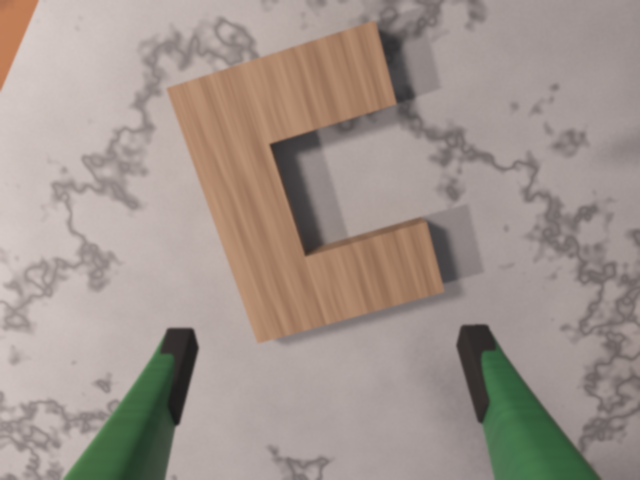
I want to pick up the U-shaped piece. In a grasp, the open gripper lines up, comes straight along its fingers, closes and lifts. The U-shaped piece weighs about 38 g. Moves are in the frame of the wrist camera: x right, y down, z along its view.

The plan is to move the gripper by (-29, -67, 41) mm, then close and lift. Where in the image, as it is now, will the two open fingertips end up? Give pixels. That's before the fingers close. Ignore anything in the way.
(143, 112) and (334, 109)

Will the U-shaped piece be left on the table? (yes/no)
yes

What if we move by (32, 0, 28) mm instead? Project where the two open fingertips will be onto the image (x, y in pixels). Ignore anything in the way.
(325, 318) and (536, 316)

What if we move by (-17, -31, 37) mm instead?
(176, 220) and (373, 217)

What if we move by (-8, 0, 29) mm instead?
(197, 318) and (405, 316)

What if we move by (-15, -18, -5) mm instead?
(127, 267) and (398, 263)
